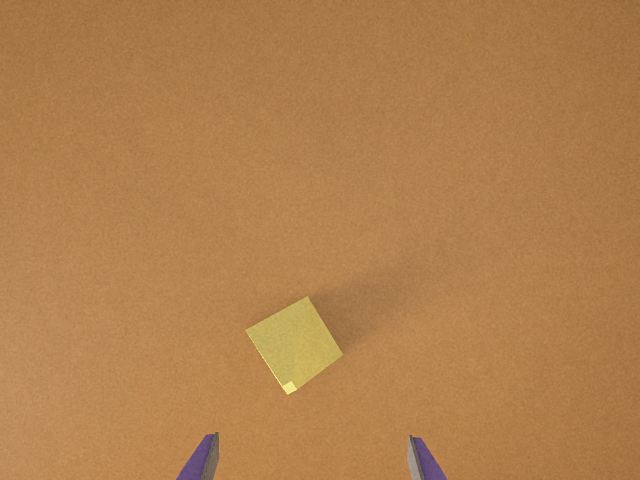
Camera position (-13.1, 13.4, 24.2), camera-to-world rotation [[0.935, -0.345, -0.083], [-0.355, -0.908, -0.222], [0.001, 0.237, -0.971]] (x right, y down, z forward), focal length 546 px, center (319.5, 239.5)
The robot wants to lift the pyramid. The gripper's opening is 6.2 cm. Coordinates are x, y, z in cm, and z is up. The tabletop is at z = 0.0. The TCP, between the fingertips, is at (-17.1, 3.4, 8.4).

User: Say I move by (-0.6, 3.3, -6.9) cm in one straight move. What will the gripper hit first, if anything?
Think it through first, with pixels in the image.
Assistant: Path of the gripper's tip: (313, 446) to (275, 294)
Height above the table: 8.4 cm to 1.5 cm
Nothing is in the way.
Answer: Nothing
